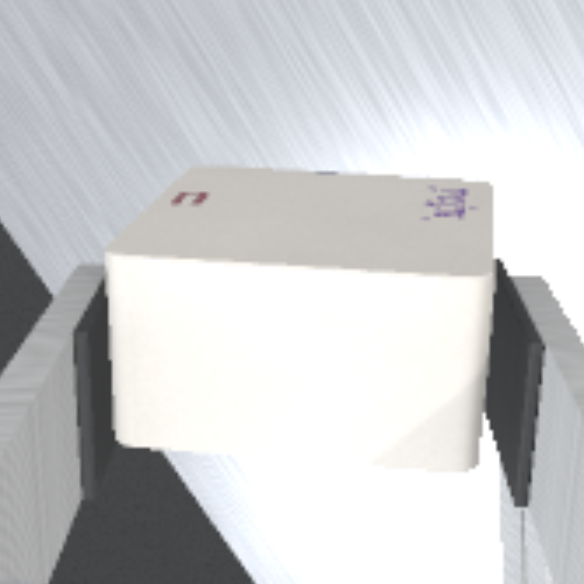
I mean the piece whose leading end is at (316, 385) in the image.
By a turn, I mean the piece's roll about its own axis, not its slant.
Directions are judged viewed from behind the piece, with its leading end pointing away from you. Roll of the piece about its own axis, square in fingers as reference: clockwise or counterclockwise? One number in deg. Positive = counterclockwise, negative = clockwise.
-8
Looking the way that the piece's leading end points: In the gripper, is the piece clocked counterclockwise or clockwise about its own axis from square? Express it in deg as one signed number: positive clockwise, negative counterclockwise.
+8
